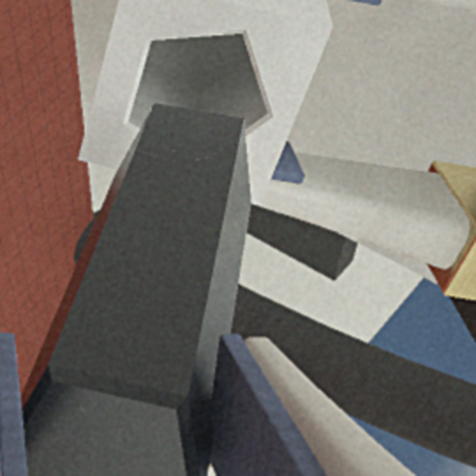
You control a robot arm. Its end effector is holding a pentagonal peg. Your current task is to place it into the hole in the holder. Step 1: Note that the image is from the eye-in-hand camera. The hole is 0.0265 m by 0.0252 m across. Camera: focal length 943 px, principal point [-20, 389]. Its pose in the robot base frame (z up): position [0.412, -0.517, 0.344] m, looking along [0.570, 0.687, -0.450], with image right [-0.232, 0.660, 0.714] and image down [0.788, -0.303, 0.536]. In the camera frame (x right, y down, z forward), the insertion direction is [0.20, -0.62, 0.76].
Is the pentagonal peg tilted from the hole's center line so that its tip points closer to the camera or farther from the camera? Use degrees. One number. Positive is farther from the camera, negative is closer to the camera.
+1.5

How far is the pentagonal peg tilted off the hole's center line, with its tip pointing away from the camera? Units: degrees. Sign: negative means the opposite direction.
+1.5
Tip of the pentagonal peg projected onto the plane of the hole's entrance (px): [191, 116]

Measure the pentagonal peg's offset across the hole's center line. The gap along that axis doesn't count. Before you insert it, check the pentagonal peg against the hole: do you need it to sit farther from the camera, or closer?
Closer

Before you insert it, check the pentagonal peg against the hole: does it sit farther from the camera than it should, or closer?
Farther
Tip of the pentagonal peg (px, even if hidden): [187, 164]

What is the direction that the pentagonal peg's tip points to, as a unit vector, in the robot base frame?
[-0.11, 0.89, -0.45]

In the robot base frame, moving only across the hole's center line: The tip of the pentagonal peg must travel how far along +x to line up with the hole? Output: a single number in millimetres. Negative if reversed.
-3.8
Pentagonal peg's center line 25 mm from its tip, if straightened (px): [181, 235]
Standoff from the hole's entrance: 20.9 mm

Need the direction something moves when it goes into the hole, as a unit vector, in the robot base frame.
[-0.11, 0.84, -0.53]

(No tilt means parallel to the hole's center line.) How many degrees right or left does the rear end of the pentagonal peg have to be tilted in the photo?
5.0° right.

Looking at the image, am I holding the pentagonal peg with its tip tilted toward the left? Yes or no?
No
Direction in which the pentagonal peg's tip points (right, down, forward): [0.29, -0.59, 0.75]

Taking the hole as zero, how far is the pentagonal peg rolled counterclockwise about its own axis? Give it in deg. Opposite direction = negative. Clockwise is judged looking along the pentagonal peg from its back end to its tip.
-11.8

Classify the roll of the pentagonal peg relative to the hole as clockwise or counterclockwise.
Clockwise
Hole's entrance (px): [196, 97]
